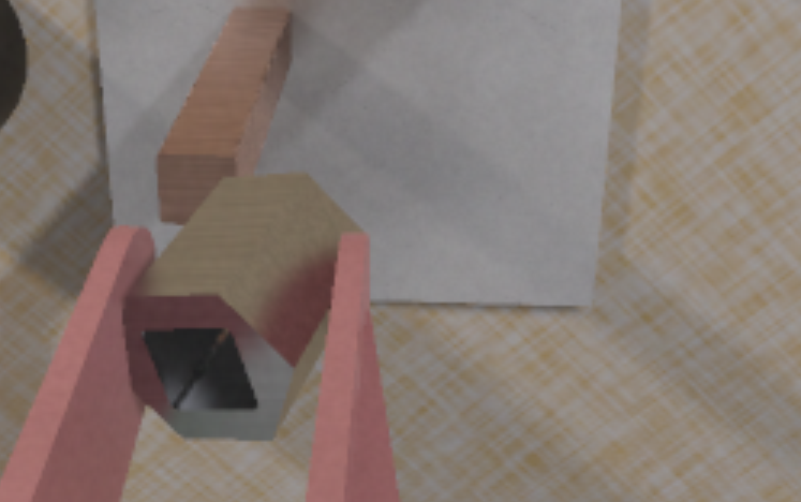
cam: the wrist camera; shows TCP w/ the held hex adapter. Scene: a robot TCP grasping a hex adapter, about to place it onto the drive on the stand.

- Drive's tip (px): (197, 190)
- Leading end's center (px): (287, 240)
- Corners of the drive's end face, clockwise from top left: (155, 153), (235, 155), (238, 226), (160, 224)
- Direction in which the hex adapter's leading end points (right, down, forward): [0.26, -0.47, 0.84]

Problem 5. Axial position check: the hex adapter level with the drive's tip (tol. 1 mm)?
No
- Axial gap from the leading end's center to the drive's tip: 11.4 mm
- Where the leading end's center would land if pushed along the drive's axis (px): (298, 194)
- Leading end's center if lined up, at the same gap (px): (178, 235)

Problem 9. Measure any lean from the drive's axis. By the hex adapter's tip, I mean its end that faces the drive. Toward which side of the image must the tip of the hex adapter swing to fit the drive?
Left

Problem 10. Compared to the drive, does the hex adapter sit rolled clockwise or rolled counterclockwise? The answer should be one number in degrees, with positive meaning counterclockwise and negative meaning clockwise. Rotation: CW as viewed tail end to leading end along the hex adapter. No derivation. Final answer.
15

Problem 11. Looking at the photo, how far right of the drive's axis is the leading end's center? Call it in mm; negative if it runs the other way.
11.7

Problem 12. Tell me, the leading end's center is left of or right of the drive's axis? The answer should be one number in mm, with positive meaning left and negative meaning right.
-11.7

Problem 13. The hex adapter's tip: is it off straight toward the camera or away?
Toward, by 11°.
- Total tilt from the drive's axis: 16 degrees
